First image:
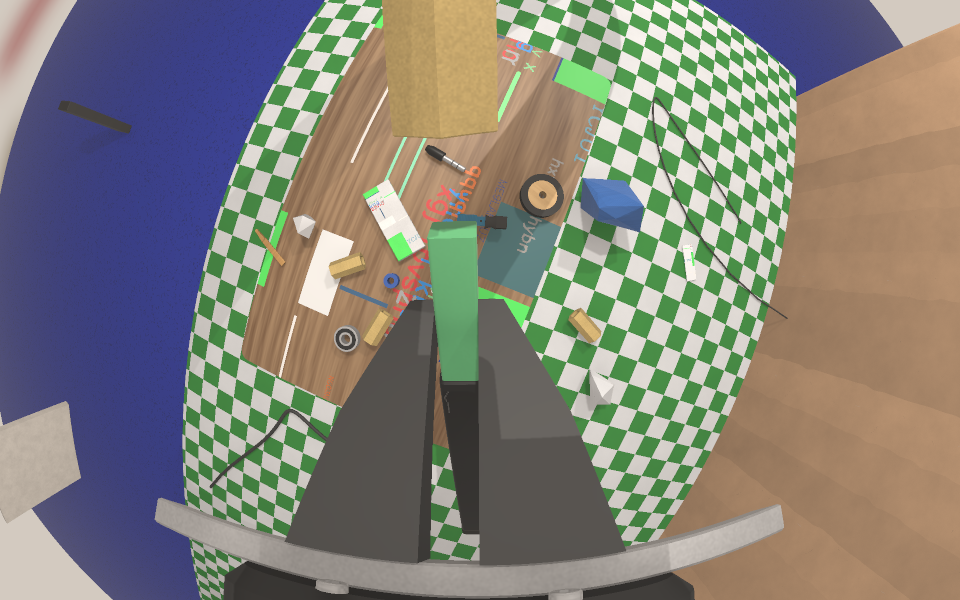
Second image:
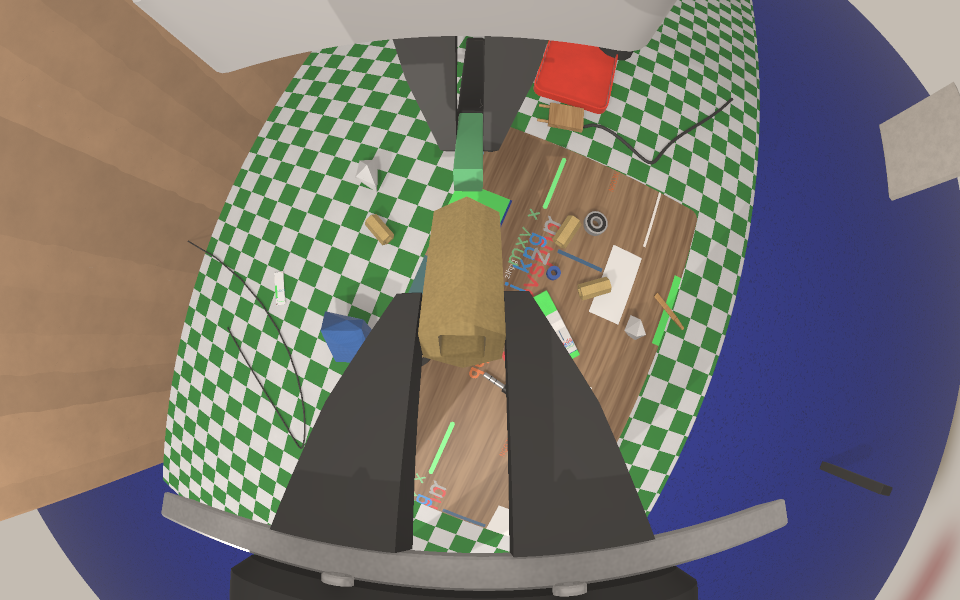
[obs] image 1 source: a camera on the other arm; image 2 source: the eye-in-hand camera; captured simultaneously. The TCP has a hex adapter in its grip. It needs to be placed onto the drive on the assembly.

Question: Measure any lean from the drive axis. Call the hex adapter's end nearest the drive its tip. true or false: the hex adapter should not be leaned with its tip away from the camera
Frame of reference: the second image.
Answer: true
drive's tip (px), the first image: (452, 229)
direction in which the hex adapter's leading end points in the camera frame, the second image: [0.00, -0.80, 0.60]
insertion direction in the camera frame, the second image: [0.01, -0.85, 0.53]
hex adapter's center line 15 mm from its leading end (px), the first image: (443, 48)
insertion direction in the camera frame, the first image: [0.02, 0.84, 0.54]
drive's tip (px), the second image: (468, 180)

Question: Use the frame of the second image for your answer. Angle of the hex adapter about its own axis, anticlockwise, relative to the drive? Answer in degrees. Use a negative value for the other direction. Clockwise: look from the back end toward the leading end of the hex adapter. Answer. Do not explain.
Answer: -1
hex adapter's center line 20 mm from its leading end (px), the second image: (464, 278)
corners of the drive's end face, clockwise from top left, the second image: (452, 168), (483, 168), (482, 191), (454, 191)
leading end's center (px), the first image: (447, 128)
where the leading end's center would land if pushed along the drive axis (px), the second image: (468, 180)
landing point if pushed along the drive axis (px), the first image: (452, 229)
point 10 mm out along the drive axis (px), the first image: (450, 181)
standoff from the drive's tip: 20.3 mm
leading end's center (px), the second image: (466, 224)
